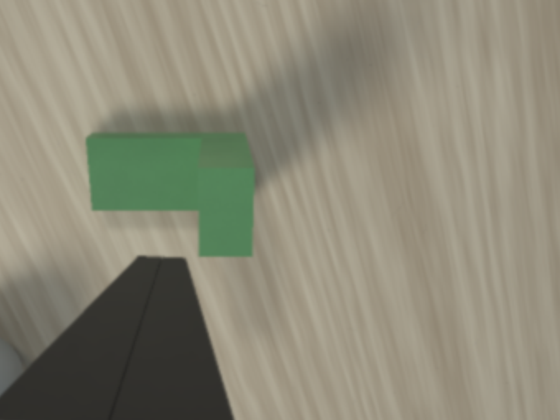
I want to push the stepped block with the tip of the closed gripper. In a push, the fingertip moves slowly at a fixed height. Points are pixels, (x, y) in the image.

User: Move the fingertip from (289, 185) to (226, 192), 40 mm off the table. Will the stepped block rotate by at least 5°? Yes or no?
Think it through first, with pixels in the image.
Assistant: In the image, it goes mostly left.
The center of mass is at (196, 181). Projected to the push's height, it's at (195, 193).
The push's line passes through the center of mass.
Pushing left, through the center of mass, slides it with almost no turn.
Answer: No
